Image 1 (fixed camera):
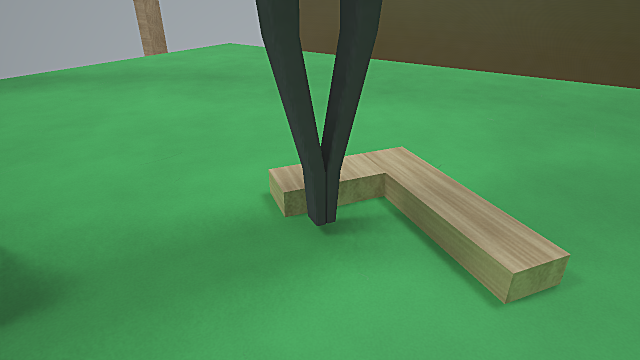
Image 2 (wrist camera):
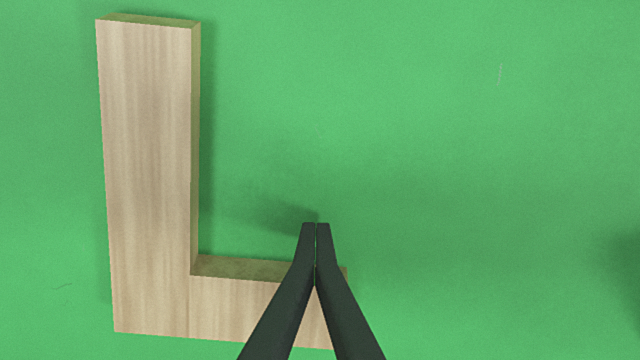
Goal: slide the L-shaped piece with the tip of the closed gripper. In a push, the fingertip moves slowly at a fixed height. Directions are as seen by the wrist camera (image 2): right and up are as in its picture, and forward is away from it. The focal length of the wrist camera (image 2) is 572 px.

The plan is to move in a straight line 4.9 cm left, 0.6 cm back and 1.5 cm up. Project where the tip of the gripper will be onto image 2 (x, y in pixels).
(151, 188)

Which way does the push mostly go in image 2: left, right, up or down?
left

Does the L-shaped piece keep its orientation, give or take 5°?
No.

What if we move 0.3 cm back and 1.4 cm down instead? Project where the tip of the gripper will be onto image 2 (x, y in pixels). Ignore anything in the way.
(315, 281)
